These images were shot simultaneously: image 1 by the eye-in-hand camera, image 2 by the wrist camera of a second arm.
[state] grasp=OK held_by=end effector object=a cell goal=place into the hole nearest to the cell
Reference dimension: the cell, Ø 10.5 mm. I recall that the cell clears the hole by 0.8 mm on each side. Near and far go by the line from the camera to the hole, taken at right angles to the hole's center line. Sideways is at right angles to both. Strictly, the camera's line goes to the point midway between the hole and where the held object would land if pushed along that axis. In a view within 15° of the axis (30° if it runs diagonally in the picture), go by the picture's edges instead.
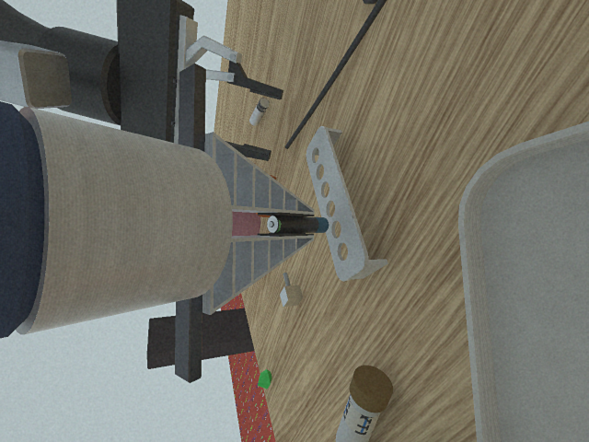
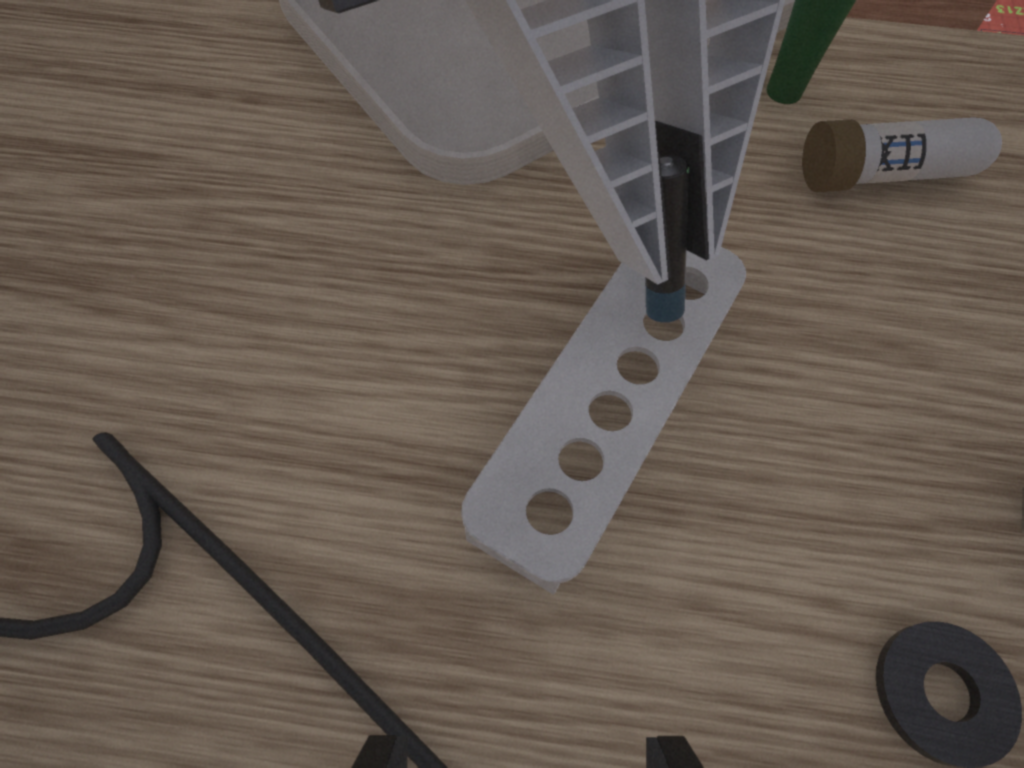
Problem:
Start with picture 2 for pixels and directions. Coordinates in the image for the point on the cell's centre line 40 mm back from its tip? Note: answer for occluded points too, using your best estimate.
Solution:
(665, 180)
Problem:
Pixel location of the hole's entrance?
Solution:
(664, 322)
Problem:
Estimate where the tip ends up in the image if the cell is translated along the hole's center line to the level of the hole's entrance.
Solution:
(658, 329)
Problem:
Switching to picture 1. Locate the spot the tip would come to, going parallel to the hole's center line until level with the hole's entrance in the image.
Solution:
(335, 225)
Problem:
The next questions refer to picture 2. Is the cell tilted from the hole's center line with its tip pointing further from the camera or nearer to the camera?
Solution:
nearer
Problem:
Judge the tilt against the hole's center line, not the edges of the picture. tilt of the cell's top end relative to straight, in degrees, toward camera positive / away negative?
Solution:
-12°
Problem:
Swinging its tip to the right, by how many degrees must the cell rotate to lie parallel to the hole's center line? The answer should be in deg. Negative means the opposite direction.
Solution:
-16
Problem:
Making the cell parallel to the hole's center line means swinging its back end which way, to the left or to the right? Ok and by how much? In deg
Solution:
right, 16 degrees
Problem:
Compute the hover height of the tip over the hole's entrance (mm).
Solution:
9.7 mm
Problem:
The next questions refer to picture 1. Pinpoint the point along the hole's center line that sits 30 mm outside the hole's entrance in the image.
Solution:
(296, 229)
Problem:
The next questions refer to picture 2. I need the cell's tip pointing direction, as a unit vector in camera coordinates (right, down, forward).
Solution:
[0.15, 0.69, 0.71]
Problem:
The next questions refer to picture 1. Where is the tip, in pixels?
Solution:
(323, 225)
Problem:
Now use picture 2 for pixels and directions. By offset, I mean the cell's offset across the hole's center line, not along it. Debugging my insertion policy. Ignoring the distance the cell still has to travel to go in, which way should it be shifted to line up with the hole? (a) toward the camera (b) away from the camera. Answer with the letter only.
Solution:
b
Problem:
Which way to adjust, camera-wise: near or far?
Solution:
Far.
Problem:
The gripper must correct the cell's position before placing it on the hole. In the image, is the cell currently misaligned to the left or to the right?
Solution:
To the left
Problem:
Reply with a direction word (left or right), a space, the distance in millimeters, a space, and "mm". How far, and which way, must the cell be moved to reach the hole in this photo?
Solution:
right 0.9 mm
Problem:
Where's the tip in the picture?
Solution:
(665, 311)
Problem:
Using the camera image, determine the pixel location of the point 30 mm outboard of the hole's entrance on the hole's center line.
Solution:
(689, 259)
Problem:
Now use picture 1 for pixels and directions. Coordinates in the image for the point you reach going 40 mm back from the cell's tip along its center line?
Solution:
(277, 224)
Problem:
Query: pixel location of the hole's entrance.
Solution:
(336, 229)
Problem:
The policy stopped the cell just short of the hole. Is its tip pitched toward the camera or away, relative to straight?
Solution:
Its tip is pitched away from the camera.
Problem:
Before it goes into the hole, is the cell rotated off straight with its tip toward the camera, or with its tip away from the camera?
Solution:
It's rotated with its tip away from the camera.
